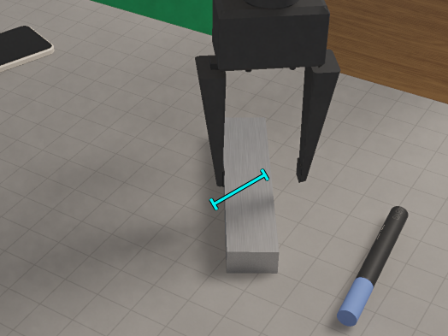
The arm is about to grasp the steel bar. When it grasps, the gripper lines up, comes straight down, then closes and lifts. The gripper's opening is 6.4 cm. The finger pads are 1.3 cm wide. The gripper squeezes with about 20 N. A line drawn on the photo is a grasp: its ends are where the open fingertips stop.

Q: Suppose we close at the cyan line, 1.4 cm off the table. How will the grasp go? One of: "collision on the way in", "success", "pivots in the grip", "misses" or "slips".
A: collision on the way in
